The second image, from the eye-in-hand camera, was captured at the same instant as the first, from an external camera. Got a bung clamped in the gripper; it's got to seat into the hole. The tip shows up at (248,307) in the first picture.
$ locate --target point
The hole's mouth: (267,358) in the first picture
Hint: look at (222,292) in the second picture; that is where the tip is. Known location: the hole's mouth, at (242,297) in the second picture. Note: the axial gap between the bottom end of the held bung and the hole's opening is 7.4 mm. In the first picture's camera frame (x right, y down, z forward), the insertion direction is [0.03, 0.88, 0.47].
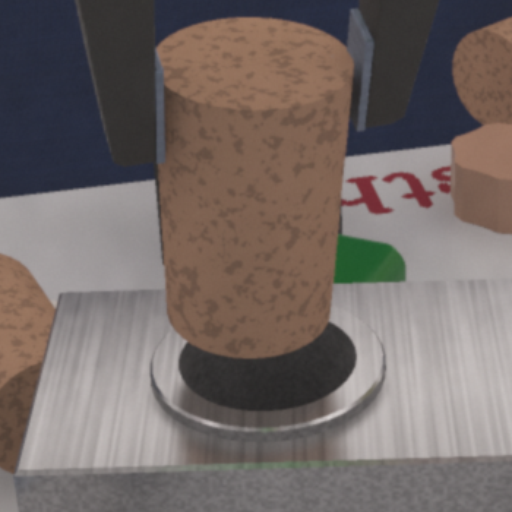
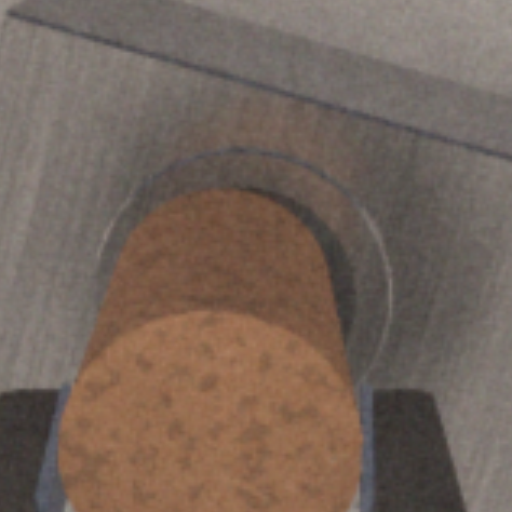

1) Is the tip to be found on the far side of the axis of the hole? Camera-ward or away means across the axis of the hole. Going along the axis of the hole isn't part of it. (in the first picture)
Yes
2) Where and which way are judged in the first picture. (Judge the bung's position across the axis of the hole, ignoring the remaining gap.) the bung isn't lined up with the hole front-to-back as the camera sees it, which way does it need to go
forward, toward the camera
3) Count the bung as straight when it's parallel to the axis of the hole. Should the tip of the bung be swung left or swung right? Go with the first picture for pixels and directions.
It should be swung right.
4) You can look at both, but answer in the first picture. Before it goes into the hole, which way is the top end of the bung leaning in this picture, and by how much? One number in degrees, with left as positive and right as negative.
-4°
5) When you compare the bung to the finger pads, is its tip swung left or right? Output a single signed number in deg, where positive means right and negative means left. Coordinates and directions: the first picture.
-3
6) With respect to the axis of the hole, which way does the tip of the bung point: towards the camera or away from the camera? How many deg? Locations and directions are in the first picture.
4° away
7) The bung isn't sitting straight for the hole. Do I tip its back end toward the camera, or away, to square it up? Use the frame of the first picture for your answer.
Away
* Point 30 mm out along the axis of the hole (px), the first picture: (257,178)
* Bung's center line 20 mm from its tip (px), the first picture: (250,192)
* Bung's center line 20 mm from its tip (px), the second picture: (217,362)
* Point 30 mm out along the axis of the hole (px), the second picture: (223,384)
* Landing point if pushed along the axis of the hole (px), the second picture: (226,274)
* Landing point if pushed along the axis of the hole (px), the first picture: (251,349)
